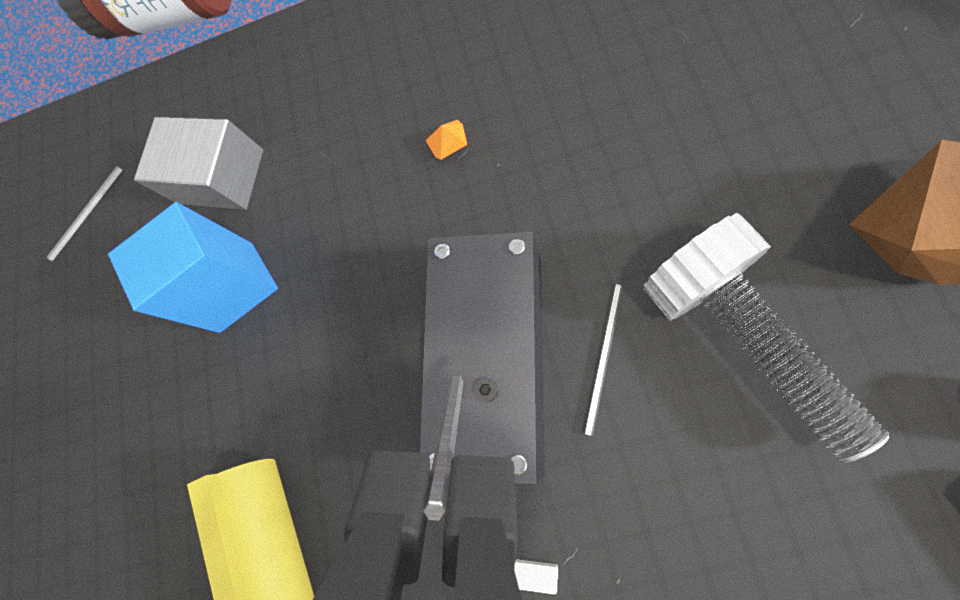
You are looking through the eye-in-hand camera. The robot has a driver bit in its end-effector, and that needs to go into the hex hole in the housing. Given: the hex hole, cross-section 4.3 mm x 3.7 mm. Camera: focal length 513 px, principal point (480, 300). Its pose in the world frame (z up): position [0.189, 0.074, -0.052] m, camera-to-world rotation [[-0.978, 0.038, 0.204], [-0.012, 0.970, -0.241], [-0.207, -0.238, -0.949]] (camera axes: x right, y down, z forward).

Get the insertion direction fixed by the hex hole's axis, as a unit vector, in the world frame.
[0.00, 0.00, -1.00]

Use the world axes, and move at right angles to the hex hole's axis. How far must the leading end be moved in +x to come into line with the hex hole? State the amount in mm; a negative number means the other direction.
0

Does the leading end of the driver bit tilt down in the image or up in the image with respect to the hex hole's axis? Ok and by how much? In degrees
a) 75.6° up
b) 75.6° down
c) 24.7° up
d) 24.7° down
c

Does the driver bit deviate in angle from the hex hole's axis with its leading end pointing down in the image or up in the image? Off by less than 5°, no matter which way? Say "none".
up

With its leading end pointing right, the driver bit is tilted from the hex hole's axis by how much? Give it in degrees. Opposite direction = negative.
-10.1

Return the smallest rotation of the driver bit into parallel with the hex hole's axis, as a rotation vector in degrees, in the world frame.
[25, 11, 0]

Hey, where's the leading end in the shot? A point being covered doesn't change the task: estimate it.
(456, 380)

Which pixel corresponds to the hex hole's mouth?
(485, 389)

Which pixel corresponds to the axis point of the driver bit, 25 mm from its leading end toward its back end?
(449, 422)

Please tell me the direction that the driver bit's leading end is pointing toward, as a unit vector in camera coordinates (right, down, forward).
[0.01, -0.18, 0.98]

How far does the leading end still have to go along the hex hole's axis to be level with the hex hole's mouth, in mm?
Can't tell exactly when looking along the axis: probably 22 to 40 mm. A look from the side would settle it.

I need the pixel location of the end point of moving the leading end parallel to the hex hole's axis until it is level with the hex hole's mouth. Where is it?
(483, 390)

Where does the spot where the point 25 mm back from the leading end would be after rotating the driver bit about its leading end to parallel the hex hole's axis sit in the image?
(426, 370)
